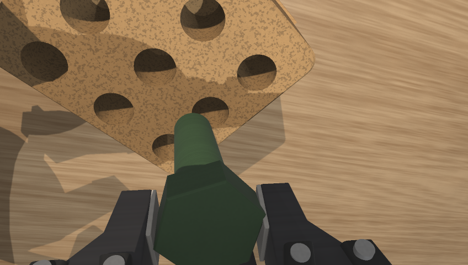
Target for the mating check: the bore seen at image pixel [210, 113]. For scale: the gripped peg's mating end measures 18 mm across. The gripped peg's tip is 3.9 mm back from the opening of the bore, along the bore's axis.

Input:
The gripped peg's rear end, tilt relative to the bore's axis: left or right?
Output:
right
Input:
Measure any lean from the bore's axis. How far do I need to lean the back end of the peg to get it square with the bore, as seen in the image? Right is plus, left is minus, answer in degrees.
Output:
-4.3°
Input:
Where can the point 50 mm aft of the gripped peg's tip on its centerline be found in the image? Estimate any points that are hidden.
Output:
(200, 175)
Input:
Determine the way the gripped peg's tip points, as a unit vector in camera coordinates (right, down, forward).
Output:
[-0.17, -0.33, 0.93]
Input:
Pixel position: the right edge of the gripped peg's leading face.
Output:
(206, 128)
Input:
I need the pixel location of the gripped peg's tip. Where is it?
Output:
(192, 129)
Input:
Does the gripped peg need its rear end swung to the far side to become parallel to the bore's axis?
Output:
yes
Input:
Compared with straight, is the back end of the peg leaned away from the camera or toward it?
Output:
Toward the camera
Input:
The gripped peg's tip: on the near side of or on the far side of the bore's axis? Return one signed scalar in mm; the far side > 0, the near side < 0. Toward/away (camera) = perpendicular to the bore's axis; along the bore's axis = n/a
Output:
+6.8
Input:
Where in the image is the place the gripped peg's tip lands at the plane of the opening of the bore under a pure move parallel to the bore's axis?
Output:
(192, 124)
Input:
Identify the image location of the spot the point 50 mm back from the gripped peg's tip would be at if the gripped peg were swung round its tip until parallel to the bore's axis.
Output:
(191, 210)
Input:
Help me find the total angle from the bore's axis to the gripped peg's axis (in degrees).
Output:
17.9°
